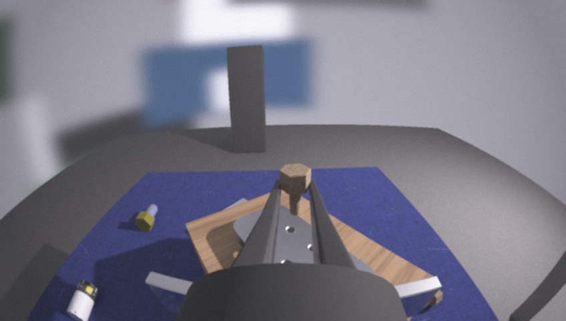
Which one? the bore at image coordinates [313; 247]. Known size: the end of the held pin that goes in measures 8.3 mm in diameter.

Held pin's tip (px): (295, 214)
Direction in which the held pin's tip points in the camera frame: [0.01, 0.92, 0.39]
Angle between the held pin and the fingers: 90°
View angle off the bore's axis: 43°
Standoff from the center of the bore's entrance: 38.7 mm
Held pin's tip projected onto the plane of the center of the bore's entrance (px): (294, 248)
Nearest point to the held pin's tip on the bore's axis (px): (317, 213)

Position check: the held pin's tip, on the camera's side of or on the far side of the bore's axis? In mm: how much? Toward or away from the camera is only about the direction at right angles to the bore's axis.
2.2 mm to the camera's side

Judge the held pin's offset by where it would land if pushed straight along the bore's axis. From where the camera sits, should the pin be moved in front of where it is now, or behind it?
behind
